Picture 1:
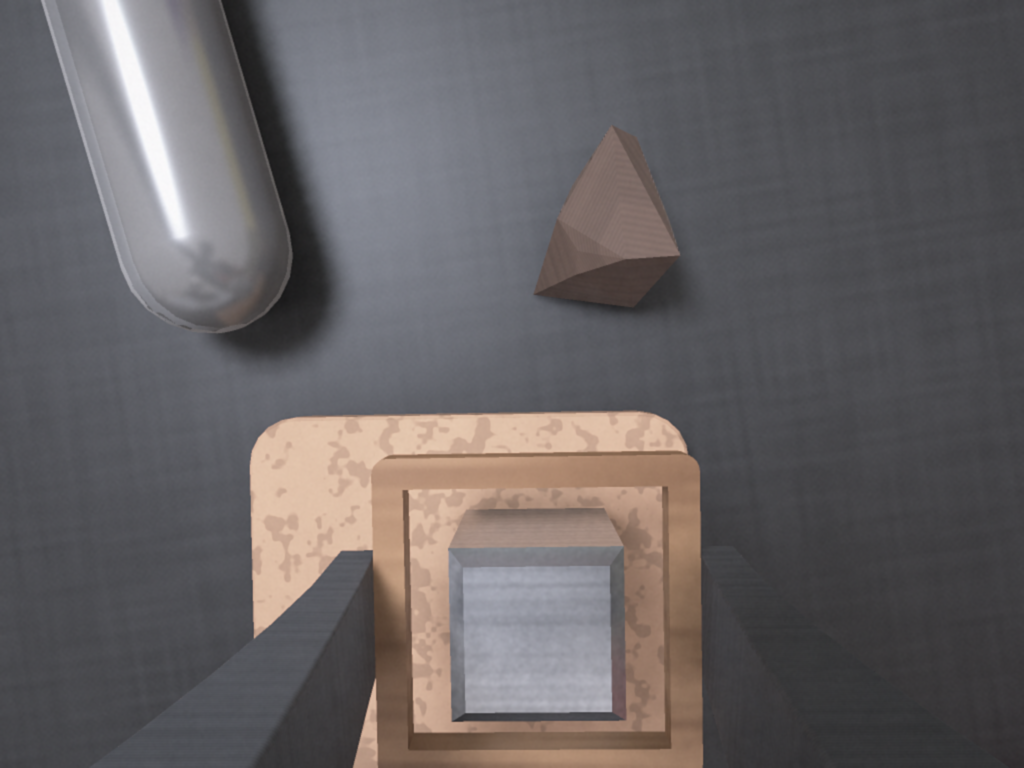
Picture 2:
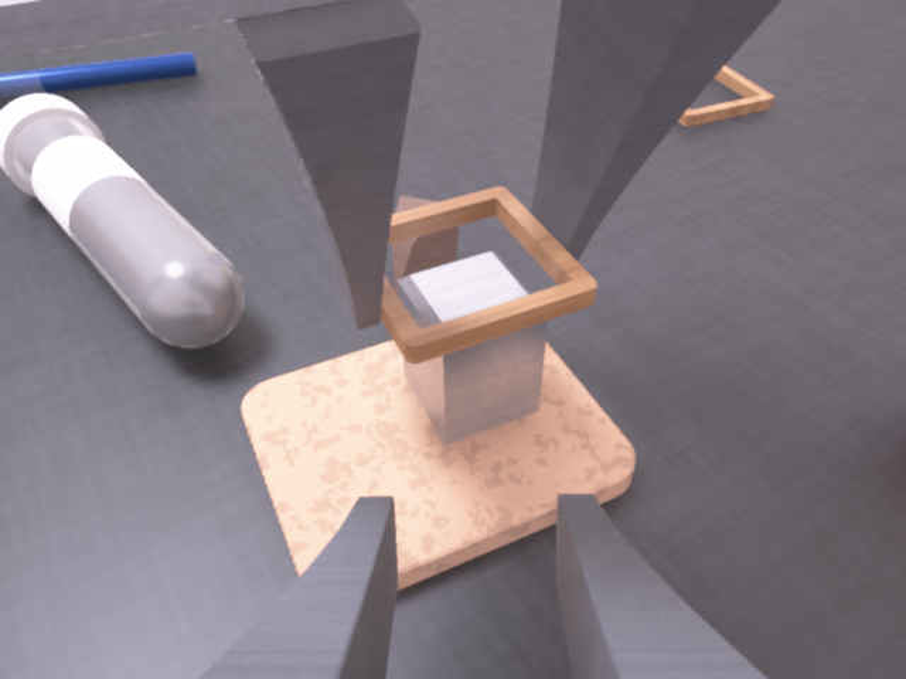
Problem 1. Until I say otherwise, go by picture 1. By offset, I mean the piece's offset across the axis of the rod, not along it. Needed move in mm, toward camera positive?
-4.0 mm
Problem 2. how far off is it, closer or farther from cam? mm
closer, 4.0 mm
